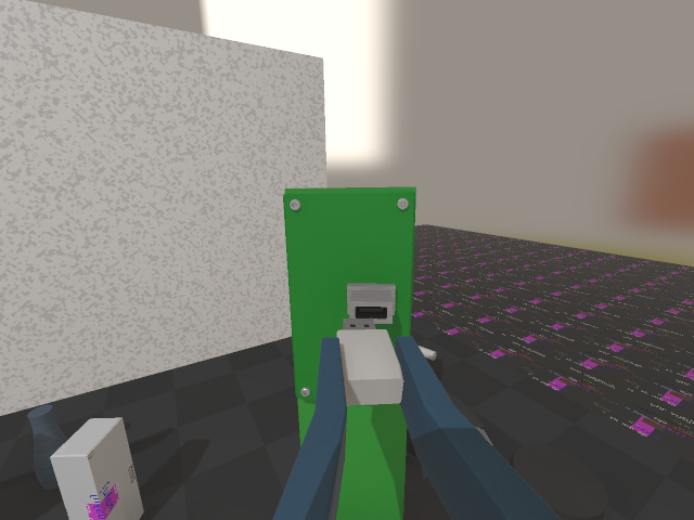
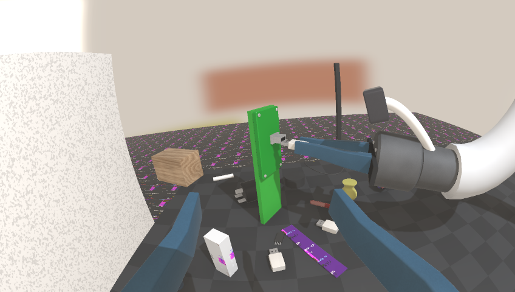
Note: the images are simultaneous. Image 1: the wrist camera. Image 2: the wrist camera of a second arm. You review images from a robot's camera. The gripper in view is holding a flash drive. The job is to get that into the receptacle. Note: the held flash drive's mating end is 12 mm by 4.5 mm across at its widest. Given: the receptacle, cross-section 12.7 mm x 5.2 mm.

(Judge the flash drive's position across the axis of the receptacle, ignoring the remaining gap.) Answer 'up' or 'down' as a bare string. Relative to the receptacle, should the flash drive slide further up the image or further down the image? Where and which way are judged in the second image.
up
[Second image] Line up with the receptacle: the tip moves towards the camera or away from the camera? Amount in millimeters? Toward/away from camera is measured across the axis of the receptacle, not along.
3.7 mm away
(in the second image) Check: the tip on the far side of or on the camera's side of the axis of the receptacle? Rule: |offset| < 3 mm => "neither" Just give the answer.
Camera's side
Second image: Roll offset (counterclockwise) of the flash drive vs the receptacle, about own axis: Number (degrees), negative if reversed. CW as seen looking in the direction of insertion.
-3
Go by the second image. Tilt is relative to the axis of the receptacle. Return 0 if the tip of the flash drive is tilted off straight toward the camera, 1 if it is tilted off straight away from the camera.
0
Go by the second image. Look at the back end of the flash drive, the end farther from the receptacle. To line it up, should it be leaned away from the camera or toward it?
Toward it
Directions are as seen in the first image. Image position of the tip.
[357, 322]
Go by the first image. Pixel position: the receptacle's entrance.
[371, 312]
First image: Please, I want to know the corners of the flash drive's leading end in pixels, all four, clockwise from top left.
[342, 318], [372, 317], [372, 327], [342, 328]
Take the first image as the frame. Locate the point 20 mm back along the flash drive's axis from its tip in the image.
[364, 353]
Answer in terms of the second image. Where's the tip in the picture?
[282, 142]
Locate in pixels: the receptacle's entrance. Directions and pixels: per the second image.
[283, 138]
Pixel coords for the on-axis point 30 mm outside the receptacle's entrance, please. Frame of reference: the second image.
[301, 140]
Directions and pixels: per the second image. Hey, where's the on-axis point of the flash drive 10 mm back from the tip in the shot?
[288, 143]
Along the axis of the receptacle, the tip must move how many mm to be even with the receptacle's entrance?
1.3 mm
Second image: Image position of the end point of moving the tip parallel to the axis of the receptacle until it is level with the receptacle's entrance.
[281, 142]
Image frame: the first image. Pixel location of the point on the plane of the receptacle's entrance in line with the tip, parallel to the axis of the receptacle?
[357, 321]
